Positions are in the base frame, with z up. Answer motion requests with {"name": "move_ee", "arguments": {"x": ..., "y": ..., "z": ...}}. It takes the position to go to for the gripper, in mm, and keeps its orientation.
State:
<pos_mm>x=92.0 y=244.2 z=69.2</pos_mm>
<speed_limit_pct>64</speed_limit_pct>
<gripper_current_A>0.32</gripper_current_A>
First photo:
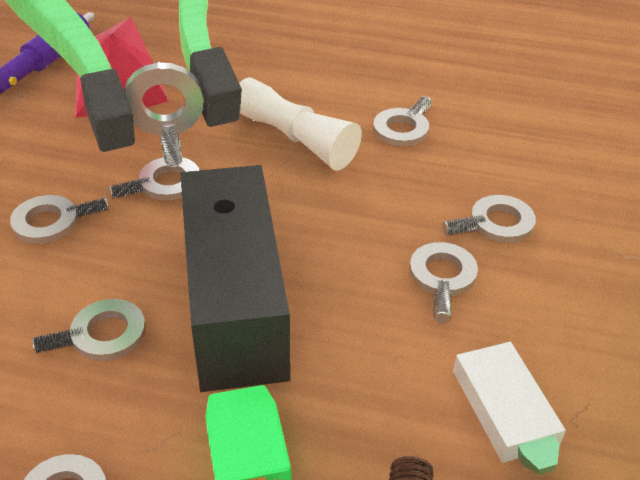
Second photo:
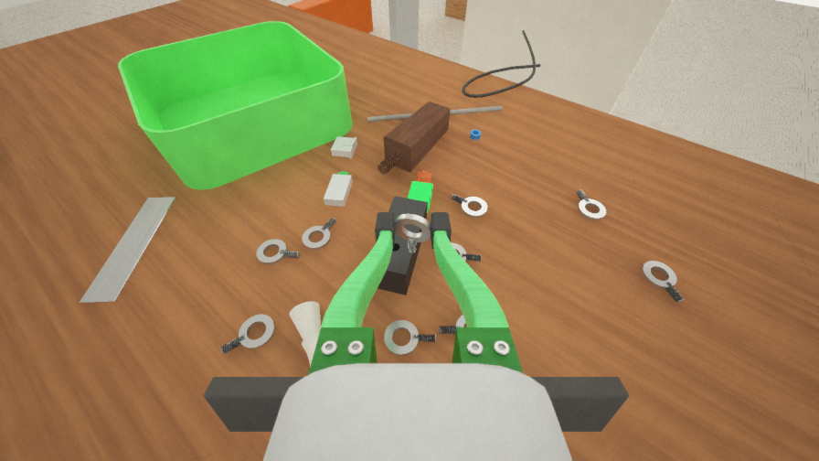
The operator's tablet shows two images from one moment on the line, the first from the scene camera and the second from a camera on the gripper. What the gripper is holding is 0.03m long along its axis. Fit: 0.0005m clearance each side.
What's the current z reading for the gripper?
69.2
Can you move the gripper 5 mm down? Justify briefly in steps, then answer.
Now at x=92.0 y=244.2 z=69.2
Move by x=0.0 y=0.0 z=-5.0
x: 92.0 + 0.0 = 92.0
y: 244.2 + 0.0 = 244.2
z: 69.2 - 5.0 = 64.2
Final answer: {"name": "move_ee", "arguments": {"x": 92.0, "y": 244.2, "z": 64.2}}
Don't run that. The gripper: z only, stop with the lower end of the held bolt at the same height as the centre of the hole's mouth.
{"name": "move_ee", "arguments": {"x": 92.0, "y": 244.2, "z": 57.5}}
